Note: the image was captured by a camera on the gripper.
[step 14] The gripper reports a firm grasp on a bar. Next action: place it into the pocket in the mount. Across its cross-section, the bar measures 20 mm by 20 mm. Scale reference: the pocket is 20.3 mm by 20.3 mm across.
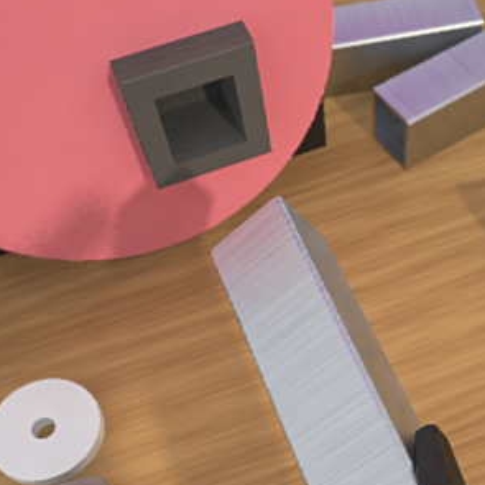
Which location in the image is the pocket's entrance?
(203, 121)
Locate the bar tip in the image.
(269, 246)
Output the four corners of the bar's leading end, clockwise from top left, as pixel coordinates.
(207, 253), (277, 194), (327, 239), (261, 291)
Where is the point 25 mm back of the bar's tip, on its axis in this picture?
(308, 331)
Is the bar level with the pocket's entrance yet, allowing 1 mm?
no
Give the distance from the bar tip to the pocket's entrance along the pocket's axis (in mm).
49.3 mm
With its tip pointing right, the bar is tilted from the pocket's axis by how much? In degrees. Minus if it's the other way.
1
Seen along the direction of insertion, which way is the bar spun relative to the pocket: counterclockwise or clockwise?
It's spun counterclockwise.
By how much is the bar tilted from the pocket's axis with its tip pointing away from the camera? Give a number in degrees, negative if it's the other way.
2
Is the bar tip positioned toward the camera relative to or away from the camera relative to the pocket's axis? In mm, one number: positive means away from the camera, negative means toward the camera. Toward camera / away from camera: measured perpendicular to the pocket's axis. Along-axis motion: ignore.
-5.5
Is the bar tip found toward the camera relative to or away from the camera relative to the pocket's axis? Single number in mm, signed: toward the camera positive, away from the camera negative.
5.5
